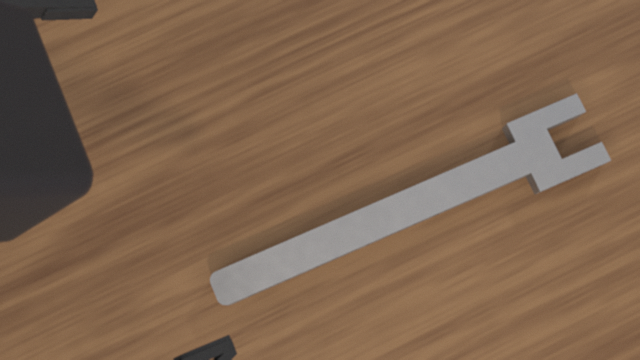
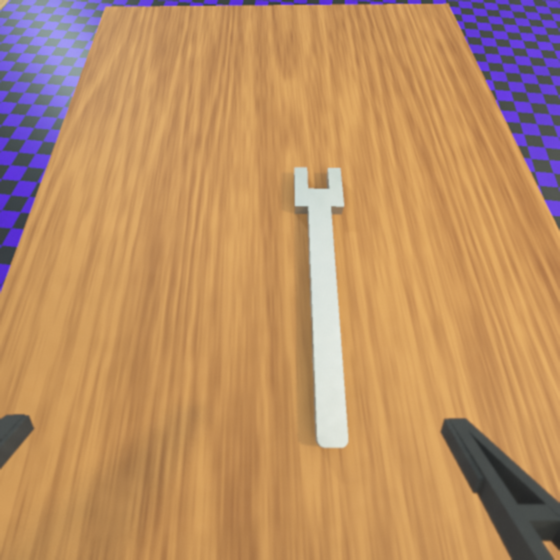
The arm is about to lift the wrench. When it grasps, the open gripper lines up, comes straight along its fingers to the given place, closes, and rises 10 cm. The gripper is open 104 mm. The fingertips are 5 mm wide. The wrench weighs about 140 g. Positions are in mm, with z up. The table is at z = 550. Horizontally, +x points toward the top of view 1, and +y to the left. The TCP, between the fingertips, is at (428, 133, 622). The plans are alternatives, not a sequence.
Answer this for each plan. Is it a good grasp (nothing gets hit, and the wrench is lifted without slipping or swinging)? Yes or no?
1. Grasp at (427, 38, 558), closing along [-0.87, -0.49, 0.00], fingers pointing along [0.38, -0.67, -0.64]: Yes
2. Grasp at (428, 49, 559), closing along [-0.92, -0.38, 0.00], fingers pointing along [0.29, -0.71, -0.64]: No
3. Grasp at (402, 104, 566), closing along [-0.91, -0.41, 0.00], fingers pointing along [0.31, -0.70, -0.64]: No
